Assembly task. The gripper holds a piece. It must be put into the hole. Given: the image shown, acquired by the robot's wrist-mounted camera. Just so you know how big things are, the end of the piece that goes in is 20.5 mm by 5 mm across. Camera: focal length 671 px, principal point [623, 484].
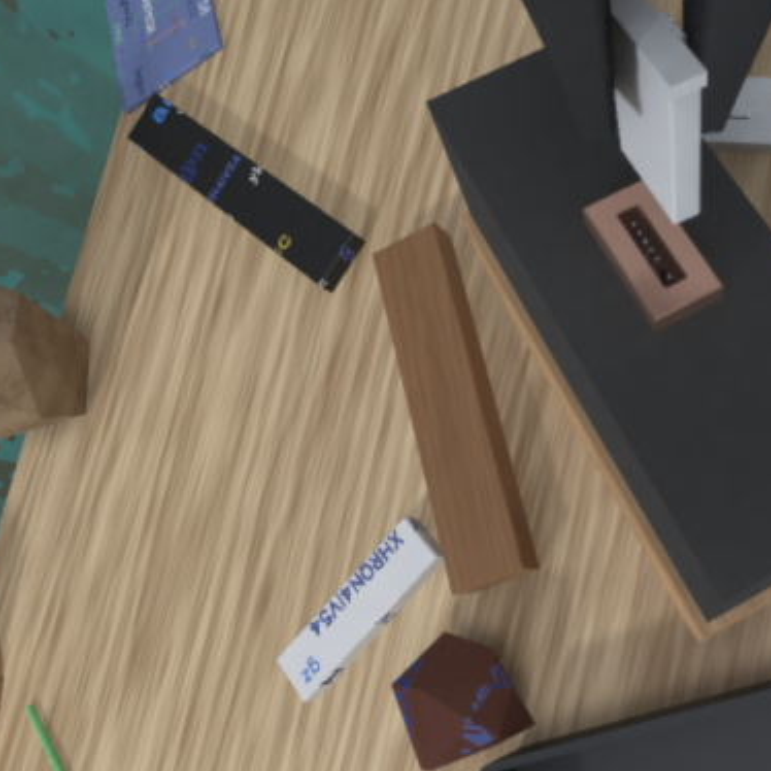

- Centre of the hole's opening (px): [651, 245]
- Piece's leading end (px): [659, 180]
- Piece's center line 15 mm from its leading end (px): [654, 104]
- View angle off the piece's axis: 46°
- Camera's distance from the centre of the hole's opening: 14.7 cm
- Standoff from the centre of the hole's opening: 21.3 mm
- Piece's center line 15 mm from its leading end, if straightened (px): [659, 109]
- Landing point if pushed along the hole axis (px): [659, 255]
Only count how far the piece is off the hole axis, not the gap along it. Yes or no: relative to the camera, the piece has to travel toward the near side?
No
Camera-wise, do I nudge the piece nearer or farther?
farther
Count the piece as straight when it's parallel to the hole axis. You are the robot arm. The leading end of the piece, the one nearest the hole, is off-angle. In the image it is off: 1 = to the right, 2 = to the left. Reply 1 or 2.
1
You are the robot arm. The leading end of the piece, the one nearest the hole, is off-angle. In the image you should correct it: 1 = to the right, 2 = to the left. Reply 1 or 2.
2
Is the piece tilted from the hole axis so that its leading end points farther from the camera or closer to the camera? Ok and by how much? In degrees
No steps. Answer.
4° closer
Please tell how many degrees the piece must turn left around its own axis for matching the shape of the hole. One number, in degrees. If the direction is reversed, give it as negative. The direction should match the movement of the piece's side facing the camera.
-2
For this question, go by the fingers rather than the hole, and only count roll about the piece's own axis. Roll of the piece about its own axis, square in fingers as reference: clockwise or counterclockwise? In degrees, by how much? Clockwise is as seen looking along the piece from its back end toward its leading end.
23° counterclockwise
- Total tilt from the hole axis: 5°
